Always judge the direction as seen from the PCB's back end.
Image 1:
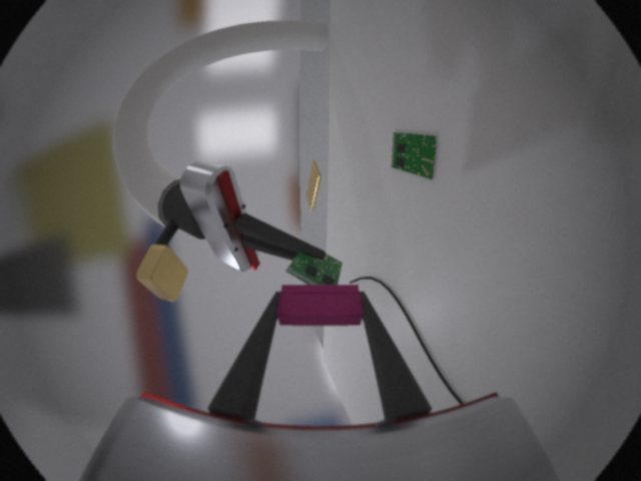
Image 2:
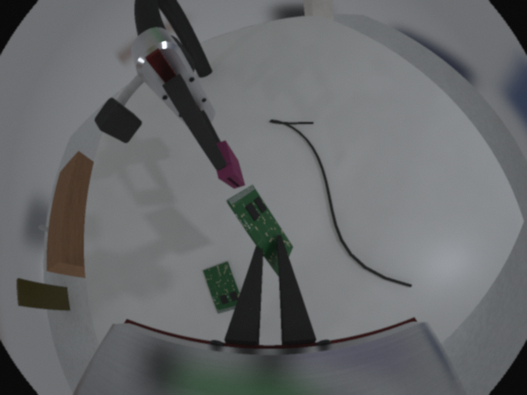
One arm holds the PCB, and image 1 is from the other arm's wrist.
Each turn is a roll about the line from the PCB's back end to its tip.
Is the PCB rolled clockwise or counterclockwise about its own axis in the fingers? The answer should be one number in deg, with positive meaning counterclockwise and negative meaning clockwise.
+23
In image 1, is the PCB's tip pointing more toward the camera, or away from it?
Toward
